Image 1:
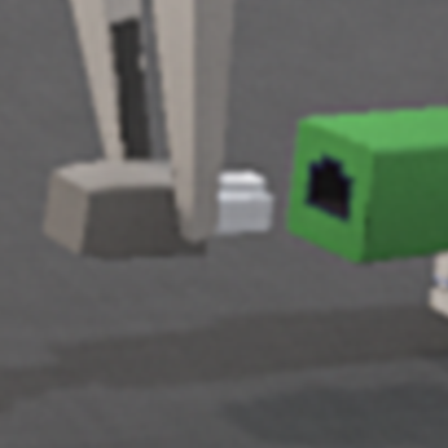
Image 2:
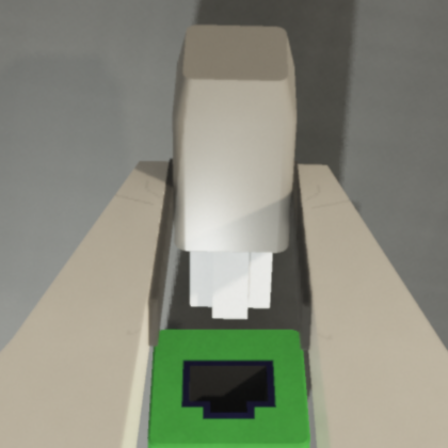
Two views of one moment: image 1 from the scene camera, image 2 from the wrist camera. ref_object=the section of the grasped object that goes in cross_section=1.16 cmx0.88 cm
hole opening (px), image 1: [329, 191]
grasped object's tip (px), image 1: [254, 204]
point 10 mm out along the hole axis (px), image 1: [289, 194]
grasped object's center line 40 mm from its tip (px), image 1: [83, 211]
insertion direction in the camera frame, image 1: [0.85, -0.09, 0.51]
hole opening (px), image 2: [228, 383]
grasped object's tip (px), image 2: [230, 291]
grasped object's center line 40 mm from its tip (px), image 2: [235, 76]
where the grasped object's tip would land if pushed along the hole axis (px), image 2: [228, 376]
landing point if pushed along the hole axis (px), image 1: [328, 197]

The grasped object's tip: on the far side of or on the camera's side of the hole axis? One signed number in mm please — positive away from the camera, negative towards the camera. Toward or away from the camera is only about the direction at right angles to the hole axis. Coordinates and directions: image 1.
0.5

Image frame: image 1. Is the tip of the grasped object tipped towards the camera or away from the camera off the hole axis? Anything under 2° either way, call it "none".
none

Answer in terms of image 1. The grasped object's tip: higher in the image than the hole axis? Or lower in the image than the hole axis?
lower

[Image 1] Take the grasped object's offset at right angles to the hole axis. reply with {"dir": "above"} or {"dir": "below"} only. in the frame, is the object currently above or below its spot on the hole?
{"dir": "below"}

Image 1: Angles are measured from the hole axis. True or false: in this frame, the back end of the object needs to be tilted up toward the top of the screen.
False
